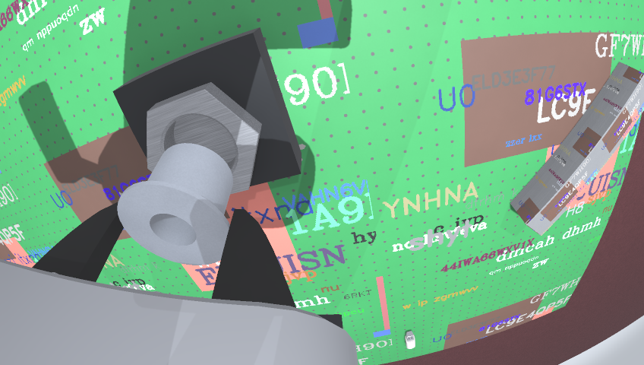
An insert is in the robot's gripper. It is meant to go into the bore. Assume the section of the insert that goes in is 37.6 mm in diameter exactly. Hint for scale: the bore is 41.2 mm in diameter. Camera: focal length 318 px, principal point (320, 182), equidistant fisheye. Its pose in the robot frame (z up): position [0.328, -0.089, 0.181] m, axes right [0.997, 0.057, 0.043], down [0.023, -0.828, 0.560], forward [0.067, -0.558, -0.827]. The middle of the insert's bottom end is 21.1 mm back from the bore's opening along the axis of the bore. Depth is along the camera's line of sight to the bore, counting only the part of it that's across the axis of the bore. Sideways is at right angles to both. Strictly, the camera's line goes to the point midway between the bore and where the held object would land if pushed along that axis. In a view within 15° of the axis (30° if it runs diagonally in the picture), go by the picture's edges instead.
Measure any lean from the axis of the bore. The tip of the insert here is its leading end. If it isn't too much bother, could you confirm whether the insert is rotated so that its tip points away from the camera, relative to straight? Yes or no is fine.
No
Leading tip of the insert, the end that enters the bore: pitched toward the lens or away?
Toward the lens
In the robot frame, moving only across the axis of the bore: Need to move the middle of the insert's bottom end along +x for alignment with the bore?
no
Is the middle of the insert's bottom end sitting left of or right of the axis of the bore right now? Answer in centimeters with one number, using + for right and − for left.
0.44
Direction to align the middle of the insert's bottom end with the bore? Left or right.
left
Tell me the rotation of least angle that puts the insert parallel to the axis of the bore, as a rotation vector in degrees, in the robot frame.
[-9, 3, 0]
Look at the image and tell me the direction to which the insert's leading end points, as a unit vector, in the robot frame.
[0.05, 0.15, -0.99]
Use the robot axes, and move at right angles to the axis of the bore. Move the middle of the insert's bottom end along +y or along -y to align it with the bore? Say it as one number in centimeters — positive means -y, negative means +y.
-0.08
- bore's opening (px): (197, 152)
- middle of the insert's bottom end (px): (195, 175)
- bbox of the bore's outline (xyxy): [163, 116, 235, 184]
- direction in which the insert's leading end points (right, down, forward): [0.01, -0.68, 0.74]
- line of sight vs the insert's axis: 46°
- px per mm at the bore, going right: 1.8
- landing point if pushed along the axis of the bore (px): (206, 153)
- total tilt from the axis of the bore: 9°
